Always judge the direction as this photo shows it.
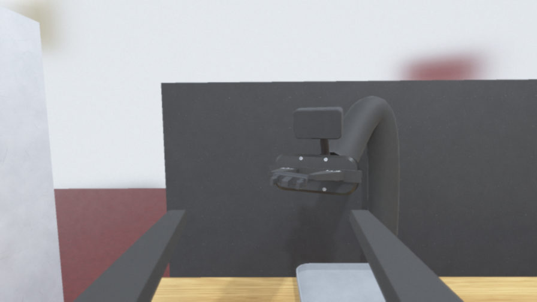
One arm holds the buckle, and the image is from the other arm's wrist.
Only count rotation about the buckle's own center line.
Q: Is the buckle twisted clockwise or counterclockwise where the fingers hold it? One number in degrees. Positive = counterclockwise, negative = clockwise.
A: -5.0

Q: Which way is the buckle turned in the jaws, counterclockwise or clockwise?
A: Clockwise
